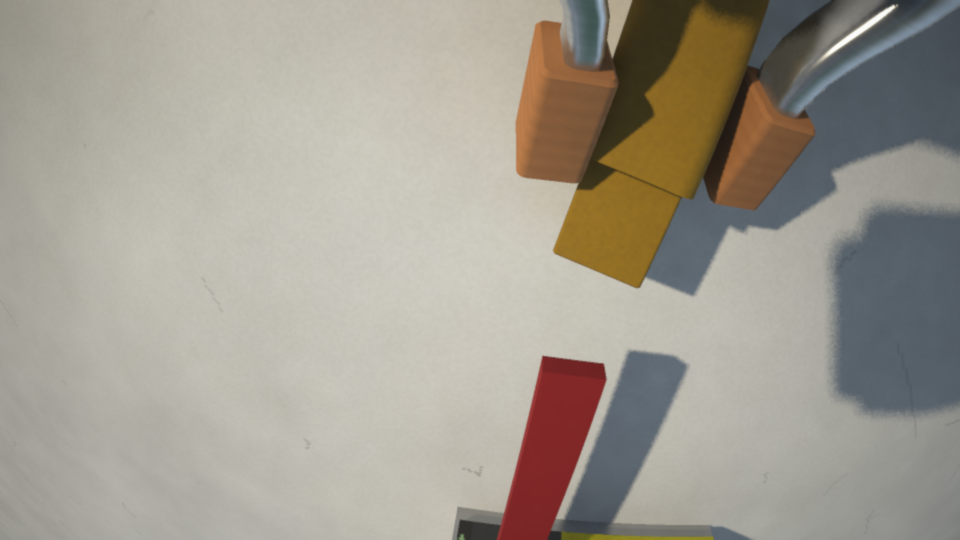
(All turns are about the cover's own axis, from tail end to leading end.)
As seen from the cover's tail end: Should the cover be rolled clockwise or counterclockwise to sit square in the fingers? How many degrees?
20° counterclockwise
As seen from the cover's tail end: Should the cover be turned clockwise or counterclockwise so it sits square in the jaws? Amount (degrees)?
20° counterclockwise
